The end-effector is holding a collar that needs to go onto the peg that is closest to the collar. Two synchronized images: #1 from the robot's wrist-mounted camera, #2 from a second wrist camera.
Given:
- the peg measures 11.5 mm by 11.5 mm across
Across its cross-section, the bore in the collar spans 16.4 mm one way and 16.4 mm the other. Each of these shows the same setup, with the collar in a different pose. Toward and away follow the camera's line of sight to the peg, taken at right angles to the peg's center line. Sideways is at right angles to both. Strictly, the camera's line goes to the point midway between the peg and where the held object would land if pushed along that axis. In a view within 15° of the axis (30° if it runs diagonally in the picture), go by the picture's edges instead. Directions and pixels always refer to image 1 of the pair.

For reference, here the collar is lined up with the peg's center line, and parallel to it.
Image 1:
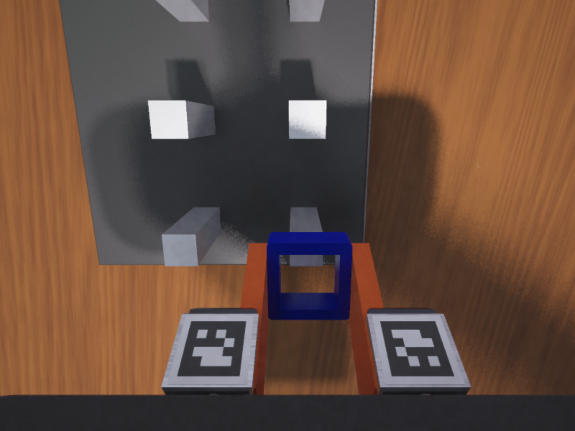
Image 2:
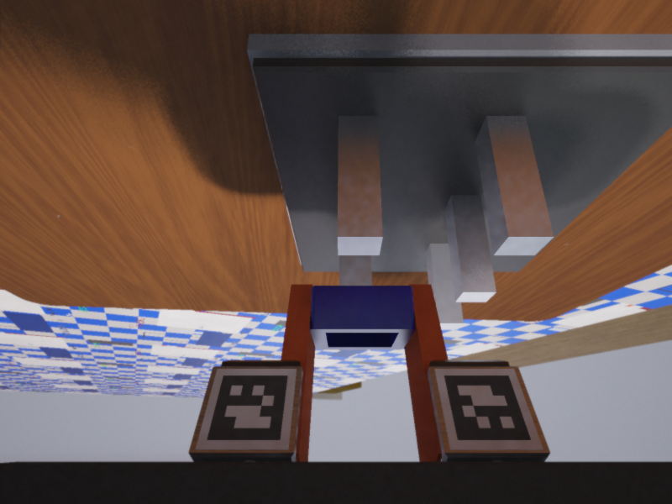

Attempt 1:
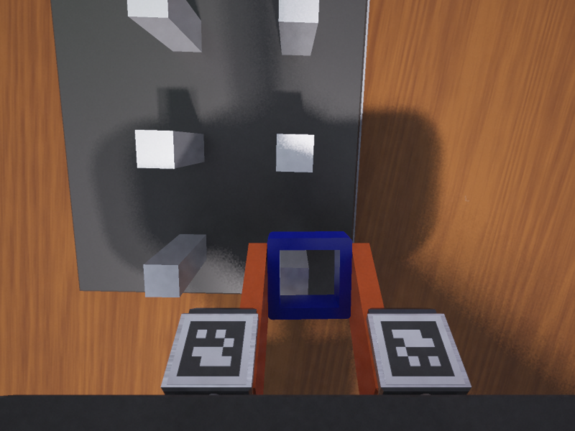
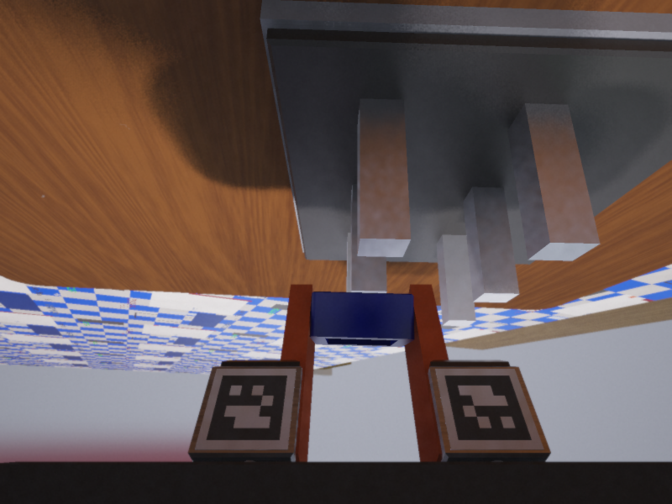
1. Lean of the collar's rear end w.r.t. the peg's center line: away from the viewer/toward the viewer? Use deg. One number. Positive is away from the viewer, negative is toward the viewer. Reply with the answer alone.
-4
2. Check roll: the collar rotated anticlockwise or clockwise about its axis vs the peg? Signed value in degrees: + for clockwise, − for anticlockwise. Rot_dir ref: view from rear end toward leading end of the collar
-2
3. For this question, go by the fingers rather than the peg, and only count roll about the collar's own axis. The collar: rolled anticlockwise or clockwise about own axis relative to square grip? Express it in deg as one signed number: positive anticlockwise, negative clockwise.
0
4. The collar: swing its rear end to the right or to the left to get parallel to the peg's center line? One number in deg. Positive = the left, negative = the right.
1
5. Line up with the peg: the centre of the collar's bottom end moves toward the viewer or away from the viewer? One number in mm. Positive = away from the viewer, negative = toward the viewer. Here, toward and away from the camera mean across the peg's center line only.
9.0
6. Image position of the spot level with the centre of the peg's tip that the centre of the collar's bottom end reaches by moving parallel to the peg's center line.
(305, 257)

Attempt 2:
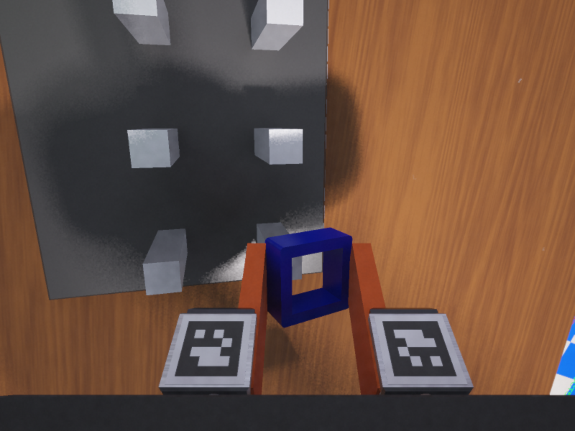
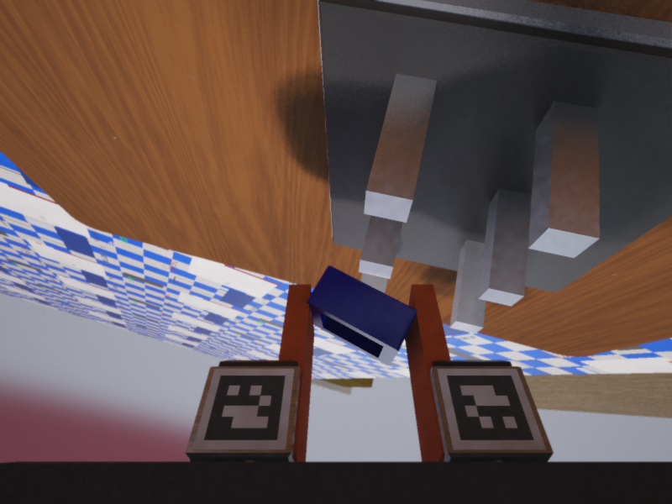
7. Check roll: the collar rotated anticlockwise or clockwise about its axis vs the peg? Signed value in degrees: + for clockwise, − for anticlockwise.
0
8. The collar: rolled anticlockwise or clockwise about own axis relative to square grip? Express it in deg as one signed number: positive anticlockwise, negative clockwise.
0
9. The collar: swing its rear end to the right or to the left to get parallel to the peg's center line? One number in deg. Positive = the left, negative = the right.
14
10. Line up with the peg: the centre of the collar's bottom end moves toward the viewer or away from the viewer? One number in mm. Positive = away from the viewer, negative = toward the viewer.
7.9
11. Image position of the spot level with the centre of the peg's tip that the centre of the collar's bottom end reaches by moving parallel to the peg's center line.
(284, 244)

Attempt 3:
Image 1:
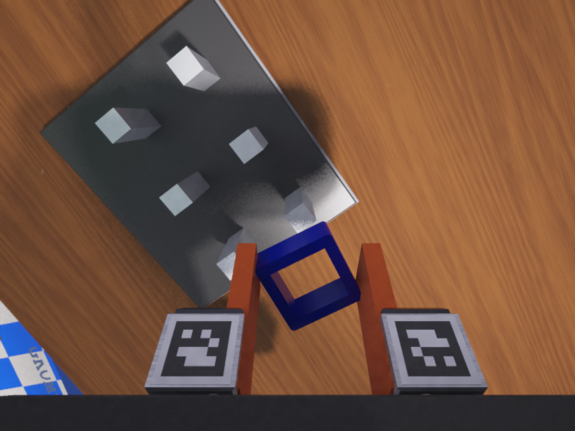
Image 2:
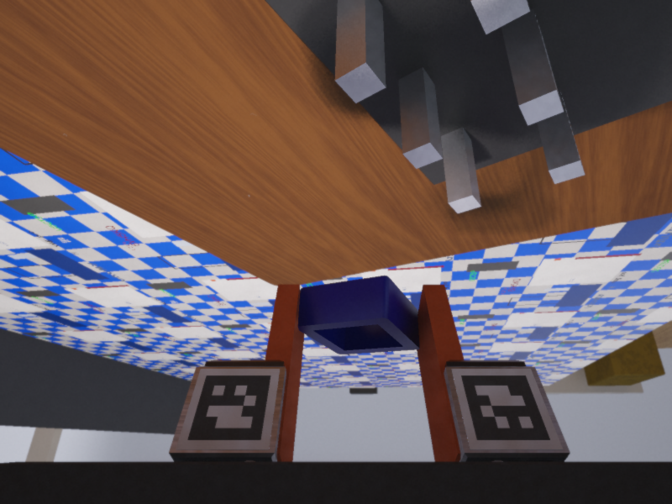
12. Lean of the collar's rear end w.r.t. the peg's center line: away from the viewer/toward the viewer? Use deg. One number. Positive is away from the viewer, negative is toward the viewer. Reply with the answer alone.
5
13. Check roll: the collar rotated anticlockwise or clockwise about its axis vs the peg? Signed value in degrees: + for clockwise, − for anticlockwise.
9
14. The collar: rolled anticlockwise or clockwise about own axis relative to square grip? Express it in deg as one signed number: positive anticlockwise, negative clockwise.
27
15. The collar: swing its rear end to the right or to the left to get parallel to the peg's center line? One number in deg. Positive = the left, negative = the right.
3
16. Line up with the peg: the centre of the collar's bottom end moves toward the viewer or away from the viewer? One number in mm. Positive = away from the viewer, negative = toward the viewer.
4.8
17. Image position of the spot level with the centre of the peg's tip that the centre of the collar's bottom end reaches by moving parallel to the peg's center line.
(299, 208)

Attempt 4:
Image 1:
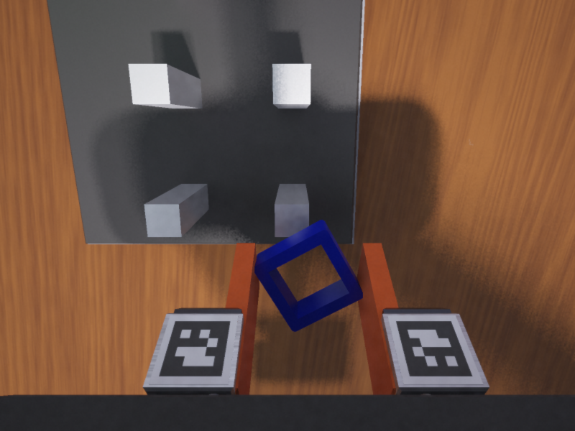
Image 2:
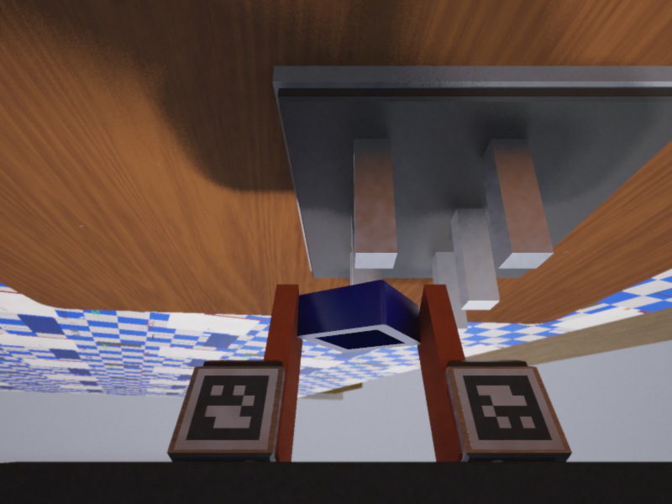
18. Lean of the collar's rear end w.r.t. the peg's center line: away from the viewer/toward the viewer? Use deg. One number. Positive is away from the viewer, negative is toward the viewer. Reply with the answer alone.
0
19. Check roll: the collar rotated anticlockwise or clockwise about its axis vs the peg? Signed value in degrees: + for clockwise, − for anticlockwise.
-30
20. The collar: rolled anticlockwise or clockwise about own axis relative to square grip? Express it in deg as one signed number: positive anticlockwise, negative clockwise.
30
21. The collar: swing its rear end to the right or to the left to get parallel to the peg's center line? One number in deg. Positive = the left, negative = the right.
0
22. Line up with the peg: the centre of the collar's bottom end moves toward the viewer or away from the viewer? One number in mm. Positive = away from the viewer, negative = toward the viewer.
-10.7
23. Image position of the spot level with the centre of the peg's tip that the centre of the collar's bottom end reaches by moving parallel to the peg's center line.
(306, 250)
